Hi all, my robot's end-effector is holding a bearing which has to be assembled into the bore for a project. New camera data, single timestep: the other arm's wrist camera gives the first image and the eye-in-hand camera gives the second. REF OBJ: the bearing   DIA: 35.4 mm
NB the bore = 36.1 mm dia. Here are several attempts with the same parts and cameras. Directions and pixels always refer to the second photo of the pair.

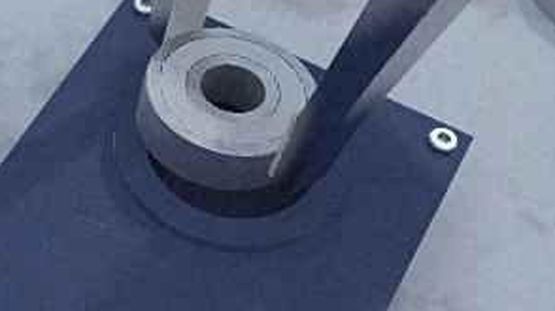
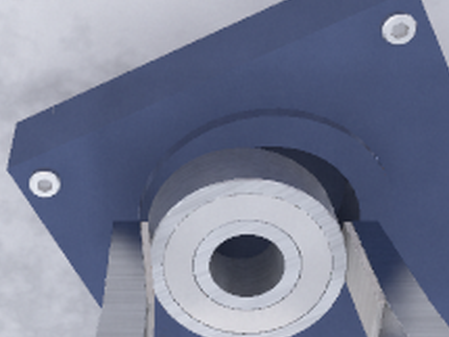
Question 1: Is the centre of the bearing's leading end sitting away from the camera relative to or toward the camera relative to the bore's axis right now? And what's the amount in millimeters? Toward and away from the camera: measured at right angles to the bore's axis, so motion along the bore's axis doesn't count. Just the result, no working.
1.7 mm toward

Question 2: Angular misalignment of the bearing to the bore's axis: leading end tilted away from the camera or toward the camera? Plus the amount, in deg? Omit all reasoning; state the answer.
4.4° away
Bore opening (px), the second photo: [266, 225]

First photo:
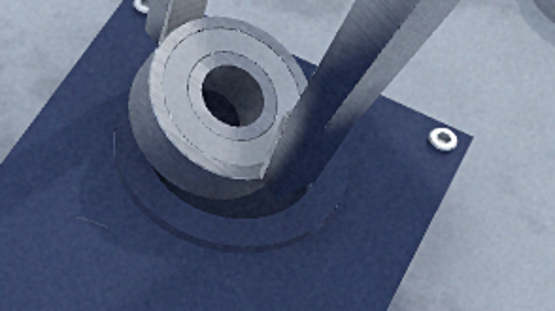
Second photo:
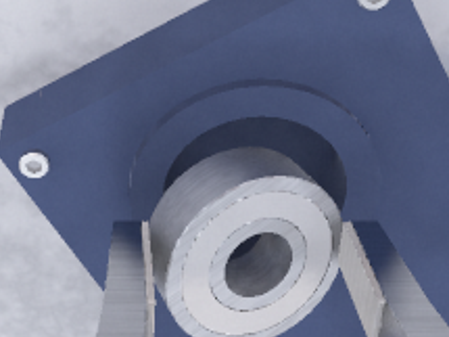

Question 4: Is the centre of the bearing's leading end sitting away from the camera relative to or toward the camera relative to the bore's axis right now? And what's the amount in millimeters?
2.3 mm away

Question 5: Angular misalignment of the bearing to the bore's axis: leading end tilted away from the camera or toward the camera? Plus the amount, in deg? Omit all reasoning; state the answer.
0.8° away
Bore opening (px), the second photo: [254, 194]

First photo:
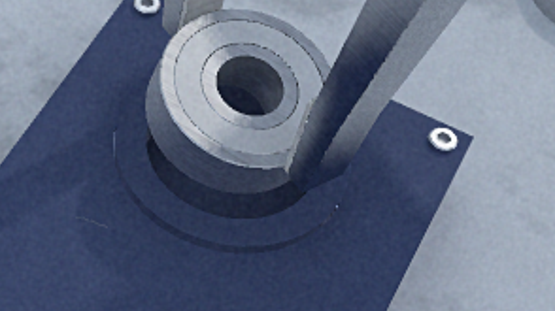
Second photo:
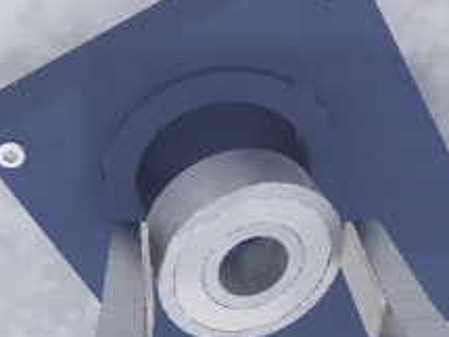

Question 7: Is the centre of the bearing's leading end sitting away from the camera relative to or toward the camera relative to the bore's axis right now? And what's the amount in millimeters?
2.4 mm away
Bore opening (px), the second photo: [223, 178]

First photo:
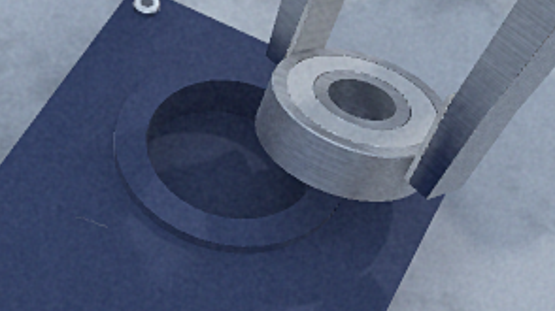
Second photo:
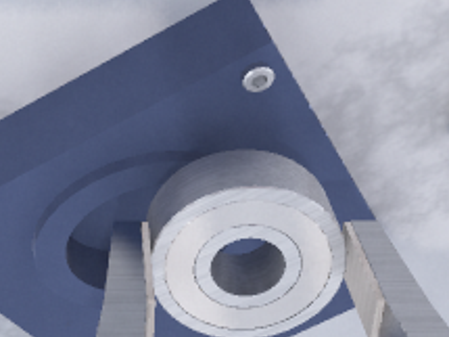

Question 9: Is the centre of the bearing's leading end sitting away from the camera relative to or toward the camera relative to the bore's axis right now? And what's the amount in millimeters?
9.9 mm toward

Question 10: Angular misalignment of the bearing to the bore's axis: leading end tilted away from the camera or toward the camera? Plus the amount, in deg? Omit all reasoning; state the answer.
15.1° away
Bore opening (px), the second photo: [150, 241]

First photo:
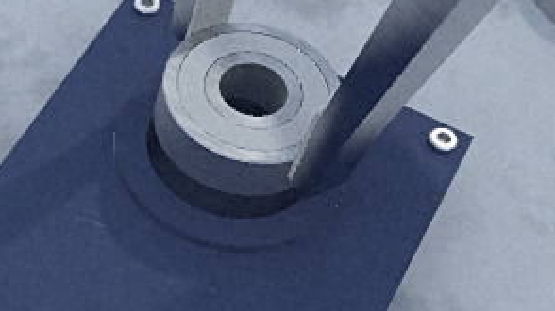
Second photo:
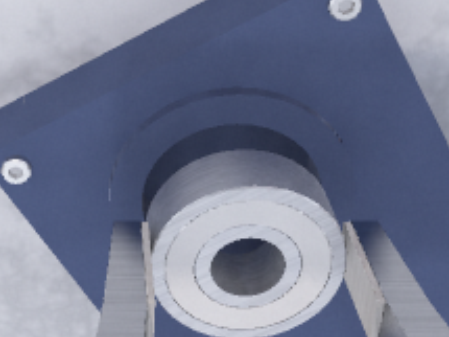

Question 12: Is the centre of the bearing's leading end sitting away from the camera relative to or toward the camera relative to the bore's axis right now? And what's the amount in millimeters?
0.0 mm

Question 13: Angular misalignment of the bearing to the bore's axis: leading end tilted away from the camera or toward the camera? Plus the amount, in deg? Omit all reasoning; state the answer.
0.0°
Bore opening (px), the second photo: [231, 200]
